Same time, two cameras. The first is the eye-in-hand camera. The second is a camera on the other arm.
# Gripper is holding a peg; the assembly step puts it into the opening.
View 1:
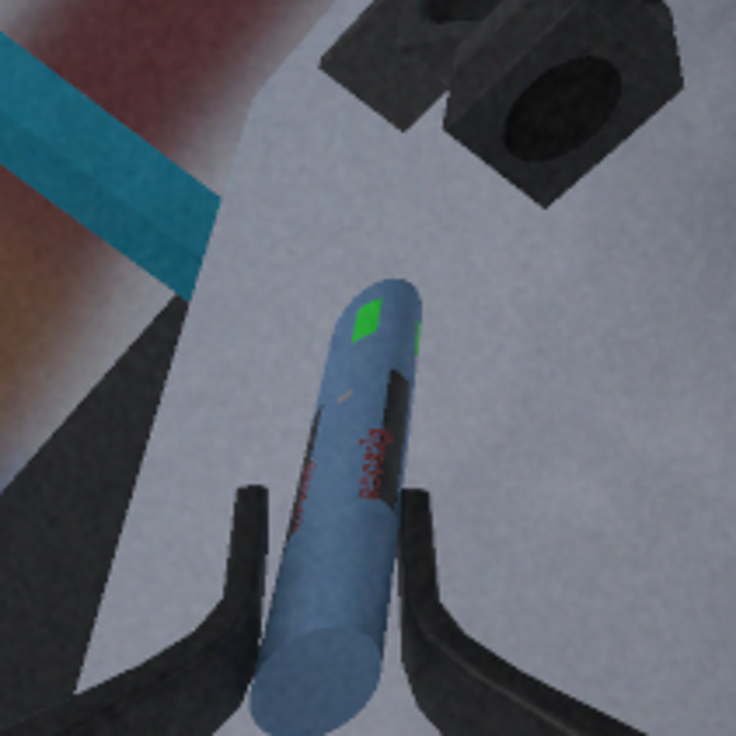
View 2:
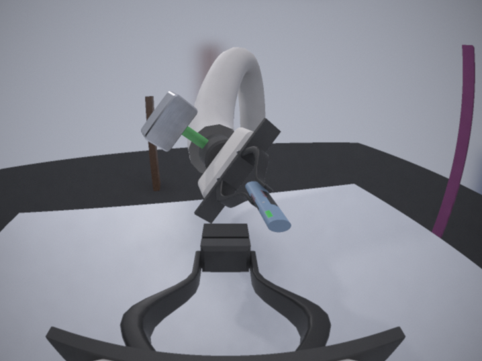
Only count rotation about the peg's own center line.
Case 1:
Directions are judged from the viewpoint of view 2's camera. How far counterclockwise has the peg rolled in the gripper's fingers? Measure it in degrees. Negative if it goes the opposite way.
+26
